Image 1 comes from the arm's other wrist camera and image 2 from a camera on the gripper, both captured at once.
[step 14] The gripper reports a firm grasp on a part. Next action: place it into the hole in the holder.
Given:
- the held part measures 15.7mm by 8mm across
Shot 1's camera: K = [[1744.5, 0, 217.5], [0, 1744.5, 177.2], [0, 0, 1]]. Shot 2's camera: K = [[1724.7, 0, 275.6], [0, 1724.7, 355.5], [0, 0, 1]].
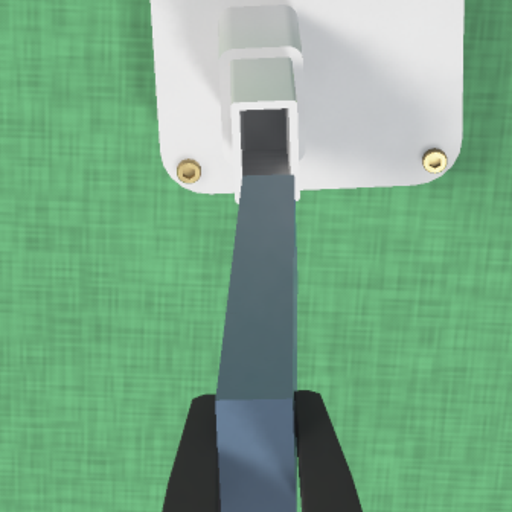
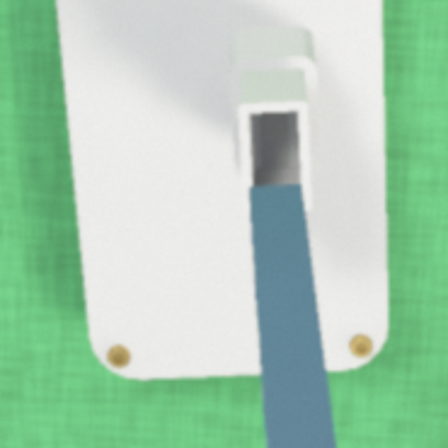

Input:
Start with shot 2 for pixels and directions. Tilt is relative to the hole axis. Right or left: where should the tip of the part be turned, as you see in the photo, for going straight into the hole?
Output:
right
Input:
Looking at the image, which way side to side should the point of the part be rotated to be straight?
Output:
Right
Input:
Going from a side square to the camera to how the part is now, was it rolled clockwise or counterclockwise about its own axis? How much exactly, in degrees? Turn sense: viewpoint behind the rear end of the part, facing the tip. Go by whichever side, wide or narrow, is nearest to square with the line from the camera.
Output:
3 deg clockwise
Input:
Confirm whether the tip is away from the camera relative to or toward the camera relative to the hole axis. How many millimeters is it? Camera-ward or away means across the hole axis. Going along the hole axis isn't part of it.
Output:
1.4 mm away
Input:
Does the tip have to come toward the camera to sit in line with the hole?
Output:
yes
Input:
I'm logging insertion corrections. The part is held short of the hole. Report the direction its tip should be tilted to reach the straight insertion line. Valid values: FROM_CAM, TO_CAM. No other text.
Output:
FROM_CAM
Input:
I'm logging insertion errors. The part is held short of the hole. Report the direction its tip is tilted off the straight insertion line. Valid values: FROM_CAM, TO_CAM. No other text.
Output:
TO_CAM
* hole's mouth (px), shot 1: (265, 152)
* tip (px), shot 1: (270, 223)
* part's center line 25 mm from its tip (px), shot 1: (267, 274)
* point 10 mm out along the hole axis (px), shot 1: (267, 177)
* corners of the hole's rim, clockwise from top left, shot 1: (239, 110), (288, 108), (291, 194), (243, 196)
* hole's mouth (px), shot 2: (275, 158)
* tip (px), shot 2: (277, 231)
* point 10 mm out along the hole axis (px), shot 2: (275, 177)
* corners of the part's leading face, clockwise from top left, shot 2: (247, 186), (302, 183), (305, 274), (253, 277)
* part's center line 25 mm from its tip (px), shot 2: (286, 322)
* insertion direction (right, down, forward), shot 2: [0.00, -0.42, 0.91]
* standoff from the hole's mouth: 30.7 mm
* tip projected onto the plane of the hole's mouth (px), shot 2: (276, 166)
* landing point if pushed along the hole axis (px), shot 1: (264, 145)
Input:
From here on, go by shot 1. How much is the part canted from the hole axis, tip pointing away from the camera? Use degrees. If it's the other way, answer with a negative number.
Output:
10
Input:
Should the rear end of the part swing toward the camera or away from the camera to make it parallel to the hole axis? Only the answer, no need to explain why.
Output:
away
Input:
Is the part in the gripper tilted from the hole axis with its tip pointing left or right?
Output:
right
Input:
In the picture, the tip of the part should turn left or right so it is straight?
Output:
left
